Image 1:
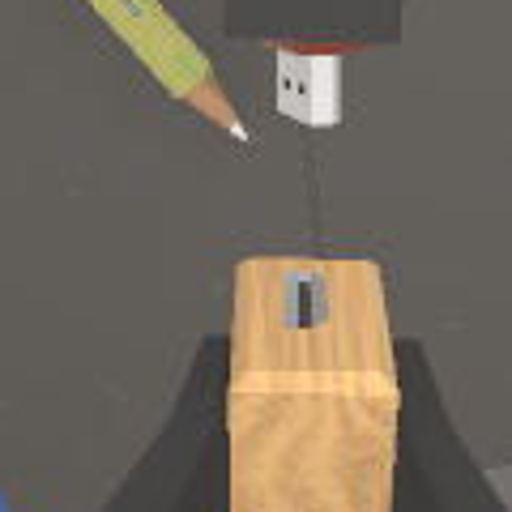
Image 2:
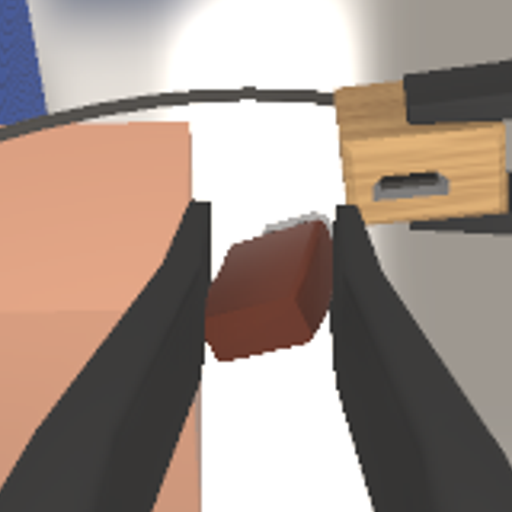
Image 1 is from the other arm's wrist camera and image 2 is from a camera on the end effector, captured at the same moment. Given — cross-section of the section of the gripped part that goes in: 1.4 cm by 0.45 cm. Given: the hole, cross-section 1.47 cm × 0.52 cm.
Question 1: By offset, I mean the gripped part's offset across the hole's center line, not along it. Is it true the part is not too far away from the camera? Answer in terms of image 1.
No
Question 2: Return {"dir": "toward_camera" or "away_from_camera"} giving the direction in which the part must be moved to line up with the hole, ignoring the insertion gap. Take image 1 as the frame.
{"dir": "toward_camera"}
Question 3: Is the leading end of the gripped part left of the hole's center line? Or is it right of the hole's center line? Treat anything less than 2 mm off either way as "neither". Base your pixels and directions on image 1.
neither
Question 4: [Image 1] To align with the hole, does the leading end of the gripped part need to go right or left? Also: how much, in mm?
0 mm
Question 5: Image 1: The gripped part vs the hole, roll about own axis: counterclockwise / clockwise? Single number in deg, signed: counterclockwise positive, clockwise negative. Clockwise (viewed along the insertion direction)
17
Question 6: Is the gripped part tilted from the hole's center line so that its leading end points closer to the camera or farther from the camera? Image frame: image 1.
Closer
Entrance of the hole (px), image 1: (305, 298)
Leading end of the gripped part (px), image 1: (310, 118)
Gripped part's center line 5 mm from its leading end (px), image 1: (310, 79)
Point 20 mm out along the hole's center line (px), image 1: (309, 142)
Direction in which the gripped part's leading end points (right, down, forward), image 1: [0.01, 0.96, 0.30]
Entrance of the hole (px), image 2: (410, 185)
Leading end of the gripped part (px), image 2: (294, 227)
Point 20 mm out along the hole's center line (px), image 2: (425, 233)
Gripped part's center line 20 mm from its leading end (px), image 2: (271, 286)
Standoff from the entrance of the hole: 15 mm
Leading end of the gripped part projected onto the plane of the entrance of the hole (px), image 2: (293, 193)
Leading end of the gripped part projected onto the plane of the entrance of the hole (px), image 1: (308, 220)
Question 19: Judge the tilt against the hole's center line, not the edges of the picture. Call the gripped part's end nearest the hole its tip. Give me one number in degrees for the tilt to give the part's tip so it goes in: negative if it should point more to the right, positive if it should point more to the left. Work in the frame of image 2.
+11°
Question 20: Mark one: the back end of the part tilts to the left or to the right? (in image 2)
left
